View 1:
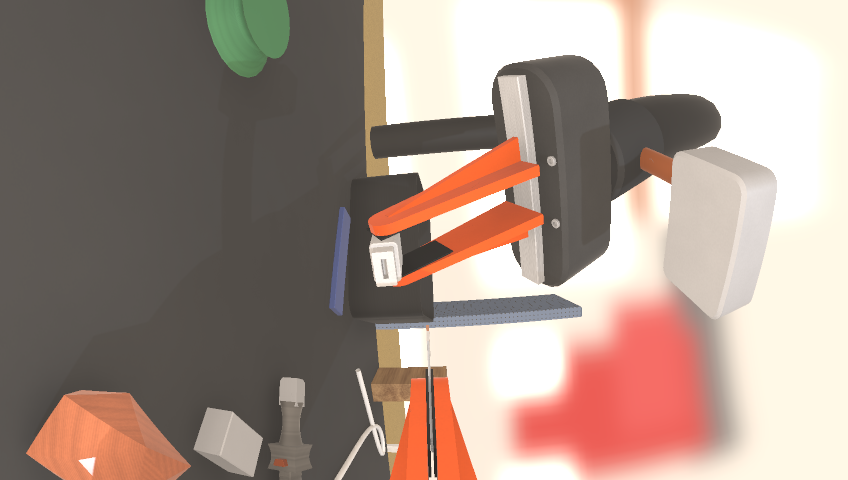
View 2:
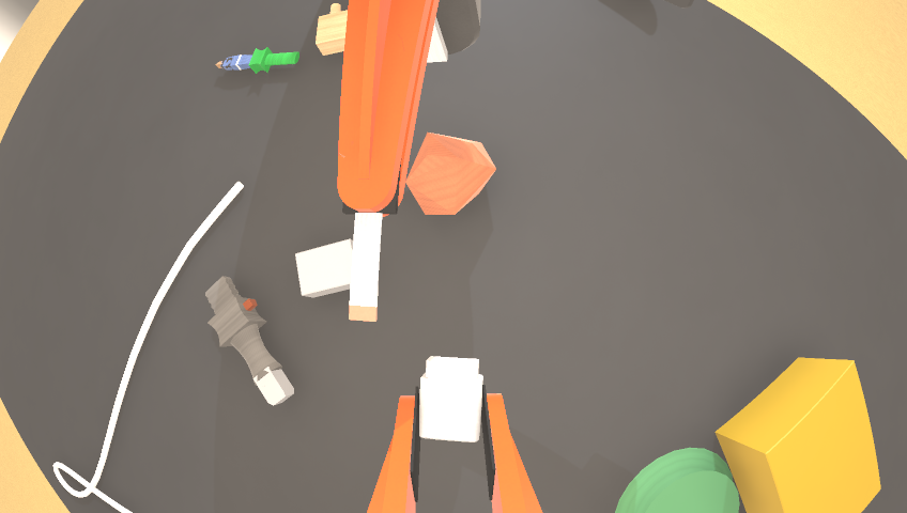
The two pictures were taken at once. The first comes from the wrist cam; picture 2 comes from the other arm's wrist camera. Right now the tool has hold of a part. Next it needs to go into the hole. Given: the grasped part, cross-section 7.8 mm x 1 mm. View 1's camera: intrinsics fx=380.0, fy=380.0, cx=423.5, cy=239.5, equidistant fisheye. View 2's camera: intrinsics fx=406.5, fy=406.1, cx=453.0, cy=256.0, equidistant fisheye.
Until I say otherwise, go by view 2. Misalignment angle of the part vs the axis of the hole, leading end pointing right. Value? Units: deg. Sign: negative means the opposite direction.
-0.1
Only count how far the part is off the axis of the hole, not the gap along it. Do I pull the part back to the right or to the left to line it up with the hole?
right
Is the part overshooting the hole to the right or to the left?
left
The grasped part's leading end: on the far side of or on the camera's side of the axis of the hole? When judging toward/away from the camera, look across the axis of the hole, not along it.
camera's side
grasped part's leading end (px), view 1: [427, 332]
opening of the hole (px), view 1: [384, 269]
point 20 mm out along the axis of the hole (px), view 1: [380, 296]
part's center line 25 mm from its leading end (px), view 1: [429, 376]
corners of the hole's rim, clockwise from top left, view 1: [380, 259], [385, 259], [388, 278], [383, 279]
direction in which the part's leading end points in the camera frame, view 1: [-0.01, -0.40, 0.92]
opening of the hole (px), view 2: [453, 360]
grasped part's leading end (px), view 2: [362, 320]
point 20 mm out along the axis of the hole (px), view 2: [456, 293]
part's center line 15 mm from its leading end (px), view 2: [365, 265]
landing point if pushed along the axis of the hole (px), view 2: [361, 362]
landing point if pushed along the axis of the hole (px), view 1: [427, 315]
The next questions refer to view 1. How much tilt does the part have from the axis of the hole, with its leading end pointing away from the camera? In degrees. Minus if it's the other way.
-0.1
